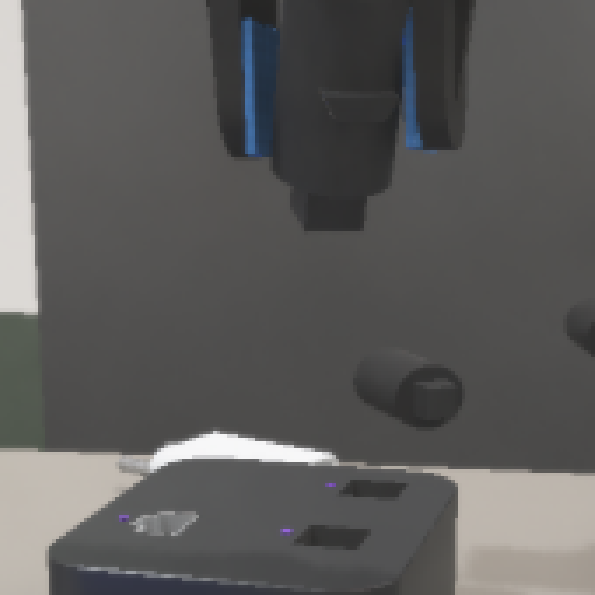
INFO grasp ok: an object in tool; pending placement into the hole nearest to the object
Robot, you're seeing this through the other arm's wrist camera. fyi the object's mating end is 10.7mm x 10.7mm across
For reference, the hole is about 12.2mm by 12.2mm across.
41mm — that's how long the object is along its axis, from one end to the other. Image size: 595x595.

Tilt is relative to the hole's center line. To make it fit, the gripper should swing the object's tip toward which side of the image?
Right

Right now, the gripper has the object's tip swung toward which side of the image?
Left

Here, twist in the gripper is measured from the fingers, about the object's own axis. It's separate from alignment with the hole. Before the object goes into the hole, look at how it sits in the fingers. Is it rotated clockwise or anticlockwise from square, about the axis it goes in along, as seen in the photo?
It's rotated anticlockwise from square.

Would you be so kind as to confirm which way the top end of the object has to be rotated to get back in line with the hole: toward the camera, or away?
Away

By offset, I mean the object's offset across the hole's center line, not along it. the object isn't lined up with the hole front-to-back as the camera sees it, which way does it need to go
forward, toward the camera

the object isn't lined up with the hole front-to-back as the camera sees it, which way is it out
back, away from the camera

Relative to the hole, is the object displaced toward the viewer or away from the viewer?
Away from the viewer

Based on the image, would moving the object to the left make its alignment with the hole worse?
Yes

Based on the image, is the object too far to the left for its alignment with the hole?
Yes

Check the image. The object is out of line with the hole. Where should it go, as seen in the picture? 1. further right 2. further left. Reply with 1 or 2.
1

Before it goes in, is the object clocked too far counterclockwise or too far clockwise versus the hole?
counterclockwise

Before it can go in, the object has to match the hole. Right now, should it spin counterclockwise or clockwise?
clockwise

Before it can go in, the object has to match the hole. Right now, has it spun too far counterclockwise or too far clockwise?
counterclockwise
